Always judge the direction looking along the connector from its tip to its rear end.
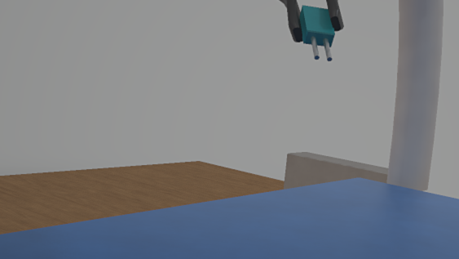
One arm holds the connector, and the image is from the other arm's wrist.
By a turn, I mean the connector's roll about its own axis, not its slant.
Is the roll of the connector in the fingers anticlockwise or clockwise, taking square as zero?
clockwise
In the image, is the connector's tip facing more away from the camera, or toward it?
toward
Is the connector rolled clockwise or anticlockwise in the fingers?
clockwise
